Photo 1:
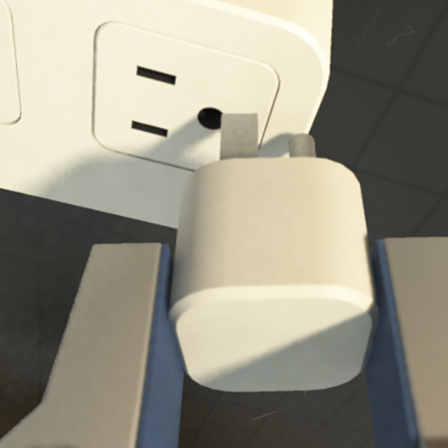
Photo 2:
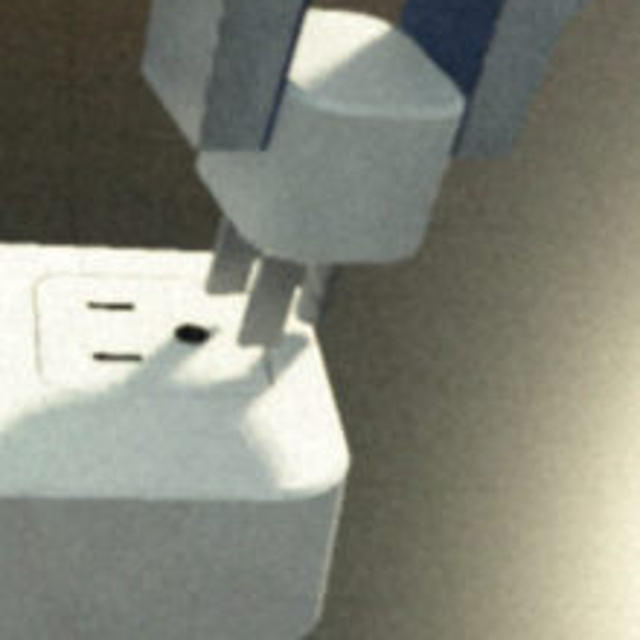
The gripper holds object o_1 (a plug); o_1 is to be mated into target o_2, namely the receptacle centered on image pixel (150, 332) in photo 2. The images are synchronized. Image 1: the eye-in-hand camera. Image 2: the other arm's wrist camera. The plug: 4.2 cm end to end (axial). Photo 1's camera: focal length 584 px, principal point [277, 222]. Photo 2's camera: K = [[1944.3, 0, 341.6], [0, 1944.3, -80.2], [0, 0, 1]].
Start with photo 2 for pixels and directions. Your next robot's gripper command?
Tilt the plug's tail end 7° to the left, pivoting on its tip. Twist it 15° clockwise, as seen from its tail end. Shift the plug 17 mm to the left and 4 mm toward the viewer. Then guide it straight in.
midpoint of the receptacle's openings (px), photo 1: [180, 110]
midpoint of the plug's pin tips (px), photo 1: [269, 141]
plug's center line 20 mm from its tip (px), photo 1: [271, 225]
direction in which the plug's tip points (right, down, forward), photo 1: [-0.02, -0.78, 0.63]
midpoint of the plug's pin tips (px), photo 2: [271, 319]
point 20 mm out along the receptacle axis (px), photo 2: [167, 208]
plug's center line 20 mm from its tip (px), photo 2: [308, 198]
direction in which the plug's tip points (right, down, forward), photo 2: [-0.26, 0.91, 0.32]
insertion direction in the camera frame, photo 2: [-0.15, 0.93, 0.35]
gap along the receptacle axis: 3 mm
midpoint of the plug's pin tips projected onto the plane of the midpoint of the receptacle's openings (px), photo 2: [269, 334]
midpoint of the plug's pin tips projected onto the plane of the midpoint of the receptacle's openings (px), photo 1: [270, 132]
